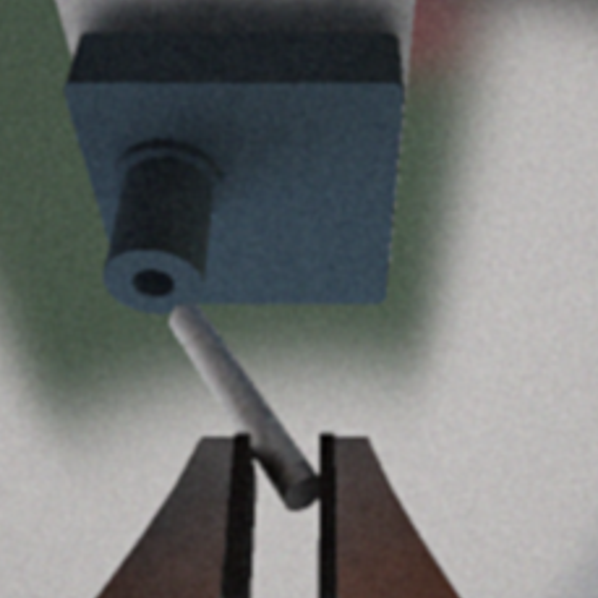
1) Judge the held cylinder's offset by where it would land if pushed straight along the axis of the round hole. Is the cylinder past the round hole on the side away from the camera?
No
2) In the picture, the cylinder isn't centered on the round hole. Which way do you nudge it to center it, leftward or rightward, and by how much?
Leftward, 5.3 mm
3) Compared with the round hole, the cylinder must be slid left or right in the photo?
Left
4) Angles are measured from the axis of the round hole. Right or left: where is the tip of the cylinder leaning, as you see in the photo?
left
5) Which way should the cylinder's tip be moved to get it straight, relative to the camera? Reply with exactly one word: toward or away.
toward
